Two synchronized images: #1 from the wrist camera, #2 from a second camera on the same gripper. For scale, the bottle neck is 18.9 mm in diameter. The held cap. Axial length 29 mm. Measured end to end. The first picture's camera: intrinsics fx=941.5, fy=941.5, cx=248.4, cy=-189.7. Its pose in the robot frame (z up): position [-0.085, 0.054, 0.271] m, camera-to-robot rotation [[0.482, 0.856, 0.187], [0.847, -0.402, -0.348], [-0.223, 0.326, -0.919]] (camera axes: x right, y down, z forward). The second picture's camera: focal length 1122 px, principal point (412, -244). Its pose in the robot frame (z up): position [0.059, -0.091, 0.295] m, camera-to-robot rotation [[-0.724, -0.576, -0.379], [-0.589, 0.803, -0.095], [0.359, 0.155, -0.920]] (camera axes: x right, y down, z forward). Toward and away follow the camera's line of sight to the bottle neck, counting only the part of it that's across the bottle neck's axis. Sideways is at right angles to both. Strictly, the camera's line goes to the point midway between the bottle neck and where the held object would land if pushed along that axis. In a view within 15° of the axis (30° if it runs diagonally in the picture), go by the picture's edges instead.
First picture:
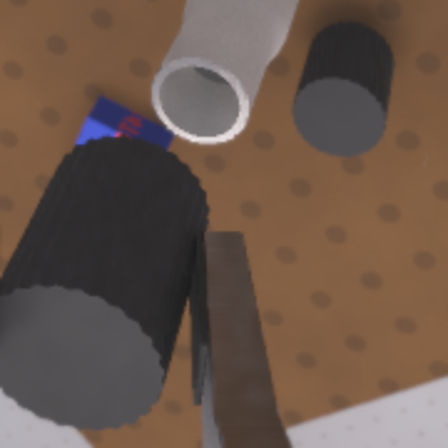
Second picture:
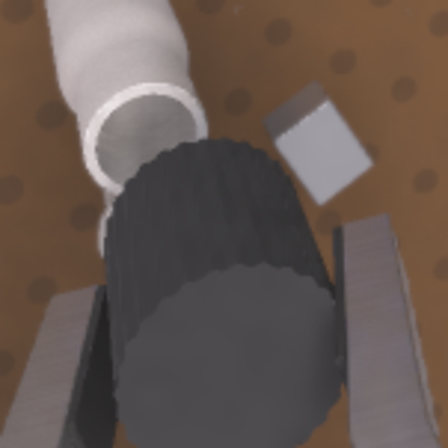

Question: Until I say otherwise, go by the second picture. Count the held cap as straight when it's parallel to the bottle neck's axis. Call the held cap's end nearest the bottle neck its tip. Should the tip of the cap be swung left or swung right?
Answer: It should be swung left.
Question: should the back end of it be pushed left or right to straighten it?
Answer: right
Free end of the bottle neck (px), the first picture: (199, 102)
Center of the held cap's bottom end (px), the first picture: (130, 201)
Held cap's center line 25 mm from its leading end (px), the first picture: (77, 336)
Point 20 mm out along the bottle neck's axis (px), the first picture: (166, 175)
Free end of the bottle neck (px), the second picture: (147, 141)
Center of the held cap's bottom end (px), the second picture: (203, 228)
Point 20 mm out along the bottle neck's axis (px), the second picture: (167, 209)
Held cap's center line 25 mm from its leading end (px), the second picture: (232, 351)
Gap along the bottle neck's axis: 27.4 mm
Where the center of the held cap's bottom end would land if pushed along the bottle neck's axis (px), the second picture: (170, 132)
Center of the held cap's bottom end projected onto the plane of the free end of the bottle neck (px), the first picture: (180, 96)
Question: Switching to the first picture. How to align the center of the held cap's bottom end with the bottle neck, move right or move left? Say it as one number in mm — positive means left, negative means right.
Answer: -3.6
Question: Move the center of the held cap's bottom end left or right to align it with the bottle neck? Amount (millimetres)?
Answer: Right, 3.6 mm
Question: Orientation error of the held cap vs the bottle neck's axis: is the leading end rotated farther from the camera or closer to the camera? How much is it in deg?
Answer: 0°
